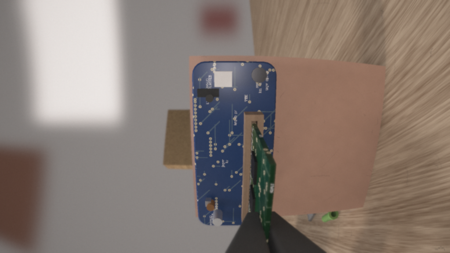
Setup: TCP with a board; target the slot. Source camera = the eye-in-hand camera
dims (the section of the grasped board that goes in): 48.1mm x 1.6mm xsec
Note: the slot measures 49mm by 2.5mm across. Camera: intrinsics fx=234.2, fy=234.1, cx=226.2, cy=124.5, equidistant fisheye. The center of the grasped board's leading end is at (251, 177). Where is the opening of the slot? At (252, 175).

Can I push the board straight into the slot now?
Yes. It's lined up and straight, so slide it straight in.

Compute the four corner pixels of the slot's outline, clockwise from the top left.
(251, 120), (257, 120), (252, 220), (247, 220)

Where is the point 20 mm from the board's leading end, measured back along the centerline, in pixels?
(257, 202)

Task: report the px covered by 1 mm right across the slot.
2.3

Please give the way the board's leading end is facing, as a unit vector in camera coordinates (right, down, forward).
[0.00, -0.24, 0.97]

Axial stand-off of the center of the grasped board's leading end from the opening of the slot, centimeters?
0.16 cm

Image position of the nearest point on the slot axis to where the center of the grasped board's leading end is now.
(252, 177)

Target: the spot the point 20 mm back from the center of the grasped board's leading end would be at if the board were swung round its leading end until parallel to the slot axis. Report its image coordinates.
(257, 202)

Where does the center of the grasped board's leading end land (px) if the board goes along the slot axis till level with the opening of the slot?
(251, 176)

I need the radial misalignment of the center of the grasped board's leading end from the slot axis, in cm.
0.04
